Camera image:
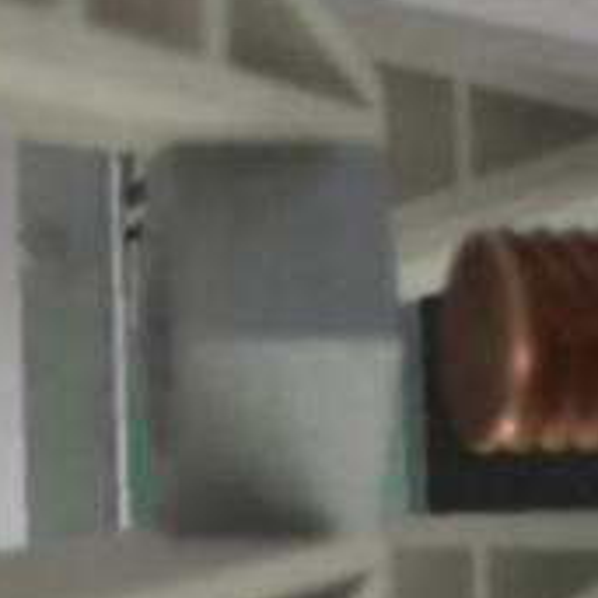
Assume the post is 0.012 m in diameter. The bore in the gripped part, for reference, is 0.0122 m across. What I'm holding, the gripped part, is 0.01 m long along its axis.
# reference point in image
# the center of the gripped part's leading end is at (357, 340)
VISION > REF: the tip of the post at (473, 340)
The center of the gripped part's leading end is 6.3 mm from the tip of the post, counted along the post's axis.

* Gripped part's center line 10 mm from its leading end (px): (162, 340)
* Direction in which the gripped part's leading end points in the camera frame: [0.99, 0.00, 0.14]
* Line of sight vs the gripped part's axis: 78 deg
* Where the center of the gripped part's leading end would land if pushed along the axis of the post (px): (473, 340)
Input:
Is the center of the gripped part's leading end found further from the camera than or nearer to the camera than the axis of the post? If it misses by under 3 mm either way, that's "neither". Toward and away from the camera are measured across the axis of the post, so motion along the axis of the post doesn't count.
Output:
neither
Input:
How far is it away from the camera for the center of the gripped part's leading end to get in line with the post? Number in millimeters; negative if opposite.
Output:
0.0
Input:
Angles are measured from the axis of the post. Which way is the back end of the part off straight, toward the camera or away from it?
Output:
Away from the camera, by 5°.
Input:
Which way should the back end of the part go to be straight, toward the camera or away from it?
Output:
Toward the camera, by 5°.
